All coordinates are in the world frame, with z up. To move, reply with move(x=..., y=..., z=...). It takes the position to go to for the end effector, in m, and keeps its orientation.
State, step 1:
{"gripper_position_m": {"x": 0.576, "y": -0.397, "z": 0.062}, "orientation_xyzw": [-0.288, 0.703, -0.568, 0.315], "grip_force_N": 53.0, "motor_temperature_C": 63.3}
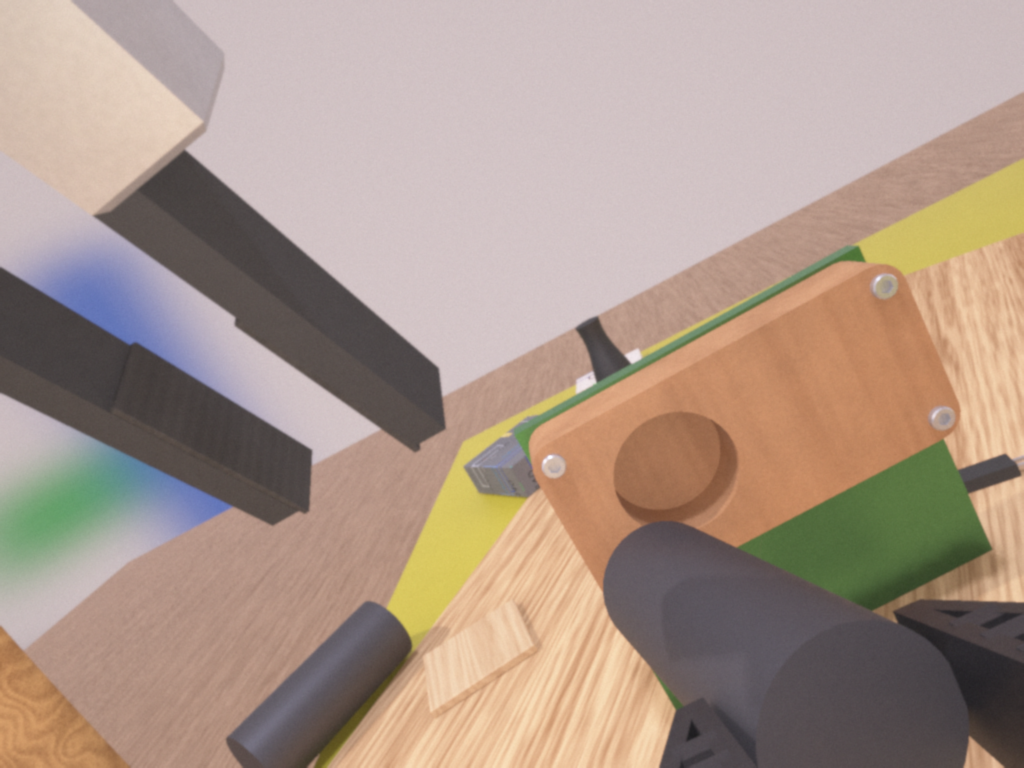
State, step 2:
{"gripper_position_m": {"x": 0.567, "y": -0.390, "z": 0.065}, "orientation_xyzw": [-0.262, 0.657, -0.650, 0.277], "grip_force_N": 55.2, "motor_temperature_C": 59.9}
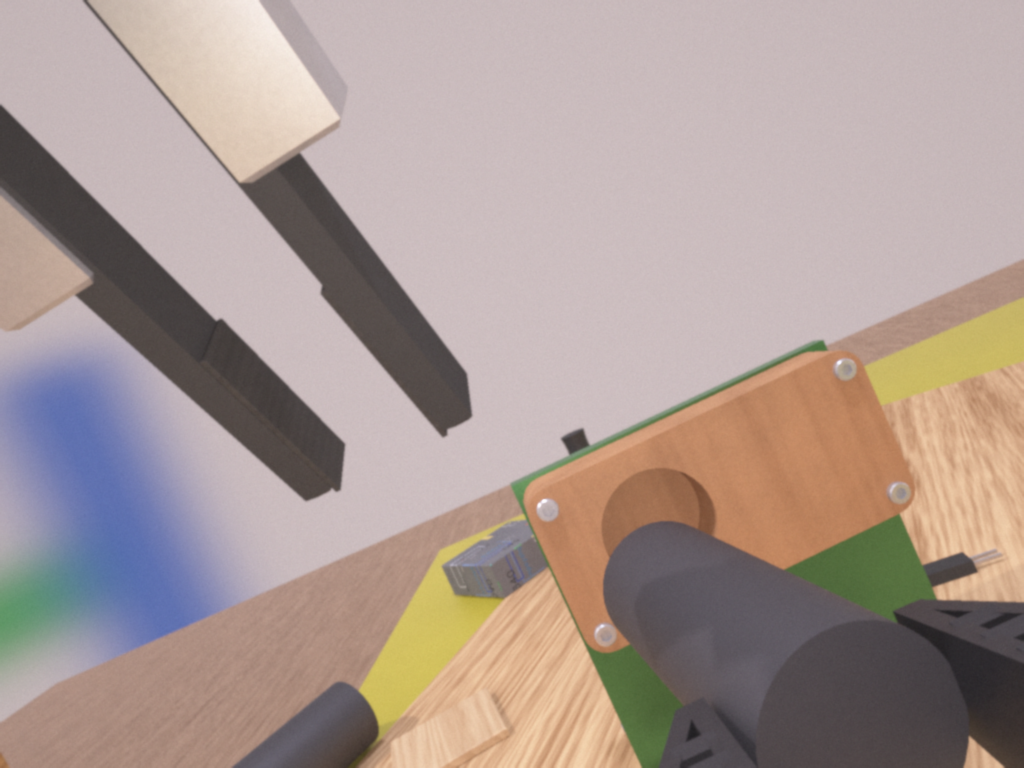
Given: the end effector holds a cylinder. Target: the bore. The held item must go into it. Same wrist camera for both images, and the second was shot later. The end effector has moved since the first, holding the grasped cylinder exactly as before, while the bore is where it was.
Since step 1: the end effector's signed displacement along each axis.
{"x": -0.009, "y": 0.007, "z": 0.003}

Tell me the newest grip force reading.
55.2 N
